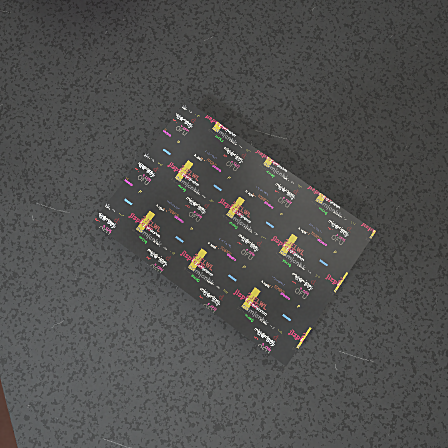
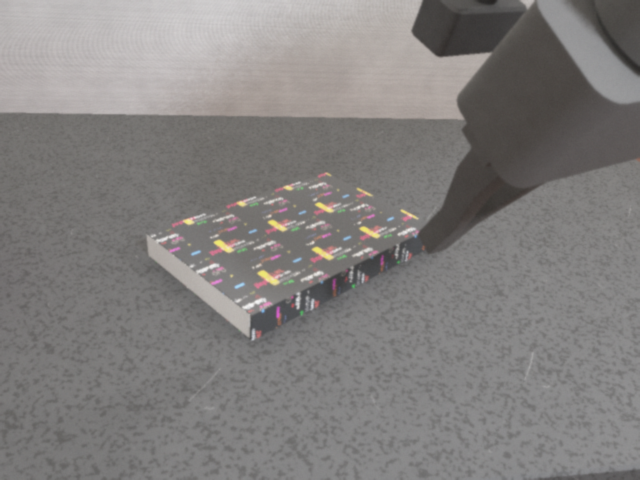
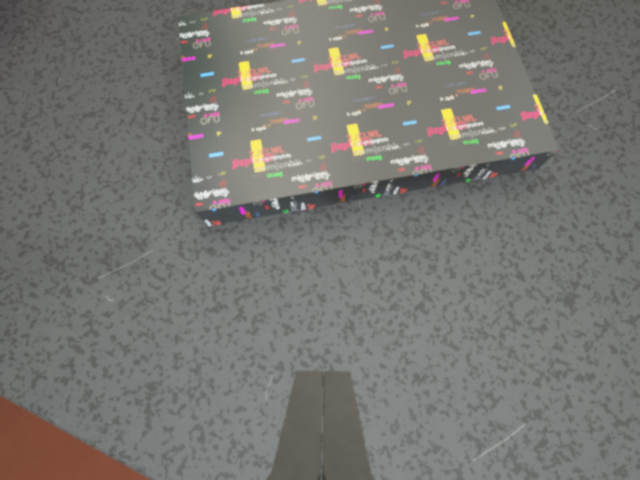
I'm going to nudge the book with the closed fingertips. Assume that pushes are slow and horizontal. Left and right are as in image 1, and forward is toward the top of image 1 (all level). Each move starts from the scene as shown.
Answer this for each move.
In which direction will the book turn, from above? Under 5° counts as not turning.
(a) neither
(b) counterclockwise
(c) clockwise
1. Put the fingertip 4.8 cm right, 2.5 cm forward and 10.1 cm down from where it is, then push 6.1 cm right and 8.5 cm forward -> c
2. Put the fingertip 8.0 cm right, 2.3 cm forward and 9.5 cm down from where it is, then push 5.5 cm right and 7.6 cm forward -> a
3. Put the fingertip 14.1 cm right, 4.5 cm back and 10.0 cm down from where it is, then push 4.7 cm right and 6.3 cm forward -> b
